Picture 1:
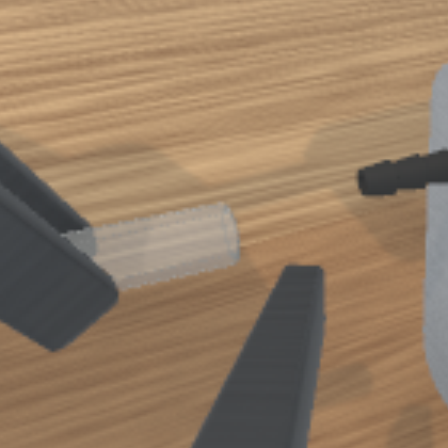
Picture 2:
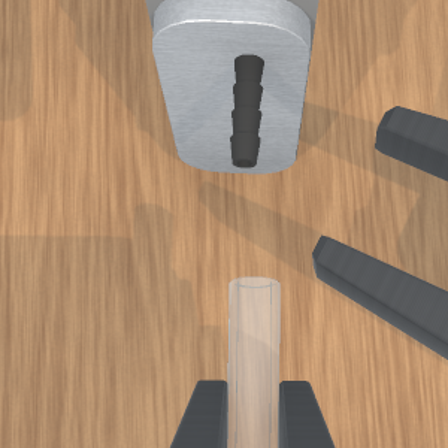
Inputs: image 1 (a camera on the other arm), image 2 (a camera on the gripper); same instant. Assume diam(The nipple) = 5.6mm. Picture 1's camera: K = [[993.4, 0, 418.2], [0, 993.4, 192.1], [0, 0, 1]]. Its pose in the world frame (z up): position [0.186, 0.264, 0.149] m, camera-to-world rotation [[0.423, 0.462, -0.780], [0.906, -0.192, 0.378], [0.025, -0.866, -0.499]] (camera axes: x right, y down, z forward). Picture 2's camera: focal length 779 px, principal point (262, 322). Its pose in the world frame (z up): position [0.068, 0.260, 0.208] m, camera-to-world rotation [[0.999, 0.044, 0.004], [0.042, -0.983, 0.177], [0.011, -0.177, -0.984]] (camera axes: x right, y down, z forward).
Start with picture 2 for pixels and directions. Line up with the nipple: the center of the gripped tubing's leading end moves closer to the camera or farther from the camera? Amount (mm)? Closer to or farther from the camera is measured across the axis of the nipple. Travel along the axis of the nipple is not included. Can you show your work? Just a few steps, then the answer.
Picture 2: leading end at (254, 282), nipple at (244, 163)
Picture 1: leading end at (231, 233), nipple at (362, 183)
Let g be the gap along the axis, d the offset away from picture 2's camera, and s the offset to the right in picture 2
s ≈ 2.9 mm
In picture 2 it looks 20.7 mm out along the axis: 0.93 g + 0.37 d = 20.7
In picture 1 it looks 3.3 mm across the axis (down is positive): 0.84 d + 0.54 s = 3.3
Solving: g = 21.4 mm, d = 2.1 mm
Answer: closer, 2.1 mm
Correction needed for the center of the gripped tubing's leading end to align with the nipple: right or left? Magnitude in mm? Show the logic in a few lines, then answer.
Leading end at (254, 282), nipple at (244, 163)
Gap along the axis ≈ 21.5 mm
Pushed straight on, it lands at (259, 168)
Its miss has a component of 15.7 px right
Scale that way ≈ 5.47 px/mm
Offset = 15.7 / 5.47 = 2.9 mm
Answer: left, 2.9 mm
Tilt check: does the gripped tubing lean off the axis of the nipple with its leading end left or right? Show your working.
Leading end at (254, 282)
20 mm back along its center line: (253, 393)
If it were straight, that would be at (249, 393)
The difference has a component of 3.9 px right
At about 5.74 px/mm, that's 3.9 / 5.74 = 0.7 mm
Its tail end leans asin(0.7 / 20) = 2° that way, so its leading end points left
Answer: left
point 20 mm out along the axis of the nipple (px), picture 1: (234, 209)
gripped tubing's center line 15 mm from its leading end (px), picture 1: (125, 255)
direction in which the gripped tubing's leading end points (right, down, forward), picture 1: [0.89, -0.18, 0.42]
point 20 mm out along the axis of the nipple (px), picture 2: (239, 270)
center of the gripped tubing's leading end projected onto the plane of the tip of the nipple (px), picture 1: (369, 204)
